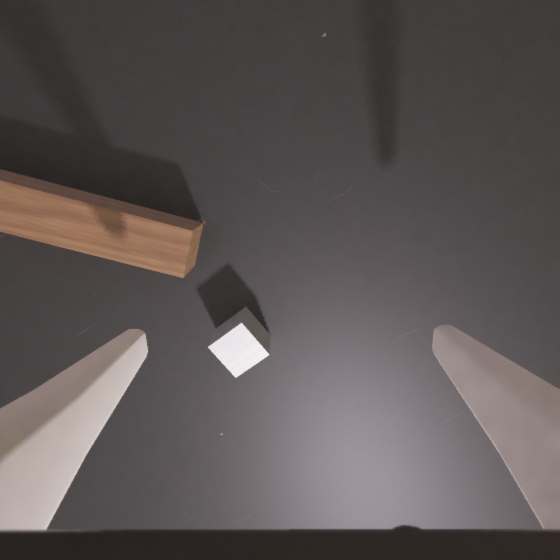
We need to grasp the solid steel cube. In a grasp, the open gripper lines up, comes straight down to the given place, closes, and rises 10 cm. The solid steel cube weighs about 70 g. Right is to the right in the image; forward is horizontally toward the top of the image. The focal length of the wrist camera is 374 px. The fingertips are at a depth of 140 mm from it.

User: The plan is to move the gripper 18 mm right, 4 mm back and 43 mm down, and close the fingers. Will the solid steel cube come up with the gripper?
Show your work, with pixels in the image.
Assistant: Open fingertips: (216, 308) and (436, 305)
Their height above the table: 10 mm
Way in: clear.
The fingers overlap it by 11 mm from their tips.
They only catch its edge, so the first finger pushes it aside.
Answer: No

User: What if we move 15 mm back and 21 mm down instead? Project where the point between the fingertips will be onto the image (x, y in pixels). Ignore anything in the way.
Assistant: (288, 350)

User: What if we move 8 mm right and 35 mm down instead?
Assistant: (305, 306)
